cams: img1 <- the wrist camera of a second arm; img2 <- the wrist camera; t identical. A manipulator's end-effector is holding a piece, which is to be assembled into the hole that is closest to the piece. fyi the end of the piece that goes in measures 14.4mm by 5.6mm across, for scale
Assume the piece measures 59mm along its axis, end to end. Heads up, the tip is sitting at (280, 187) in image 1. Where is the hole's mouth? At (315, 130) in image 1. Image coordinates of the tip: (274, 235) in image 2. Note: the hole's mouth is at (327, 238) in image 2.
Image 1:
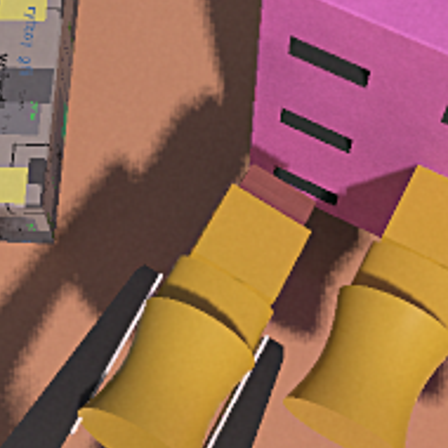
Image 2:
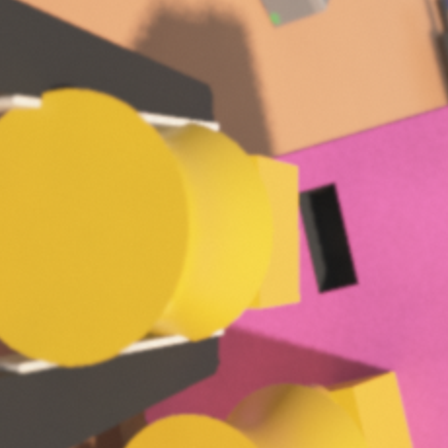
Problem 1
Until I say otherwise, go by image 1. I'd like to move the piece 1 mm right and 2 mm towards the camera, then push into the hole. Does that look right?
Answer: Not yet. Swing the piece's rear end 8.4° away from the camera, pivoting on its tip. Roll it 12.7° counterclockwise, as seen from its rear end. Then make that move, and guide it straight in.
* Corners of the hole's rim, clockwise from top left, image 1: (281, 107), (353, 139), (349, 154), (279, 122)
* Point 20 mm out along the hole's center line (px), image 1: (270, 213)
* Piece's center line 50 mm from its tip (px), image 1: (160, 403)
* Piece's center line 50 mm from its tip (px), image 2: (114, 229)
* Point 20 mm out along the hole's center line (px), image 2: (267, 240)
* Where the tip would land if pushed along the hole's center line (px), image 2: (314, 234)
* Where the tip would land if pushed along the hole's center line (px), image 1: (310, 132)
